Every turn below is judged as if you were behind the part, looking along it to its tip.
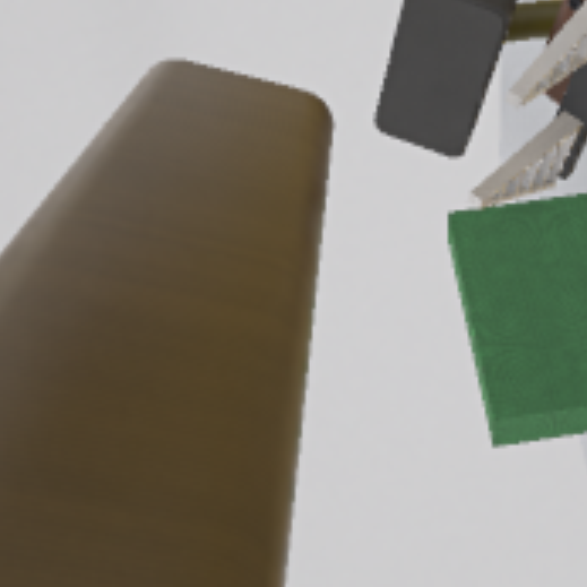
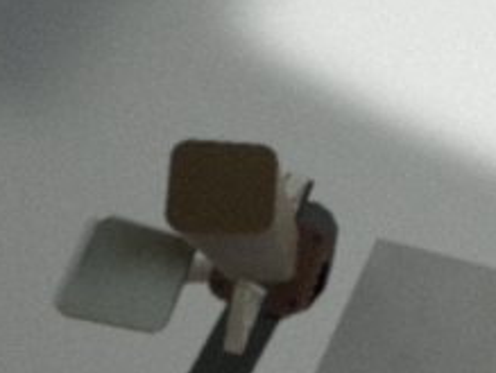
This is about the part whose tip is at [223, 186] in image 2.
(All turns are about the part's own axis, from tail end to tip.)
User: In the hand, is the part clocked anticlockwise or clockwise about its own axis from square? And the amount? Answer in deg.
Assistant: 16° clockwise
